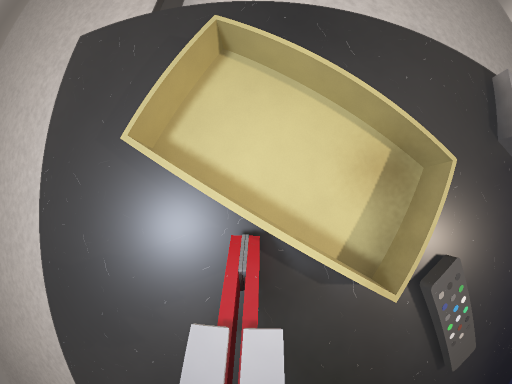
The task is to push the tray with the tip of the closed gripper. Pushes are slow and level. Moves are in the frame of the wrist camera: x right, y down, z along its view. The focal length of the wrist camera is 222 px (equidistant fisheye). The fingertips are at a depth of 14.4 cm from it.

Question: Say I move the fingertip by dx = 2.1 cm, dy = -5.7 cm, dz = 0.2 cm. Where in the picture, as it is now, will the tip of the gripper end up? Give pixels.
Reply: (277, 159)

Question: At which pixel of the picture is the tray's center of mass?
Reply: (302, 150)

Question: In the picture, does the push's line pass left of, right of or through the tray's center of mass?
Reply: Left of it

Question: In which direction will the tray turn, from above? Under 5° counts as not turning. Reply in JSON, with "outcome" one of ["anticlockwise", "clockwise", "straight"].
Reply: {"outcome": "clockwise"}
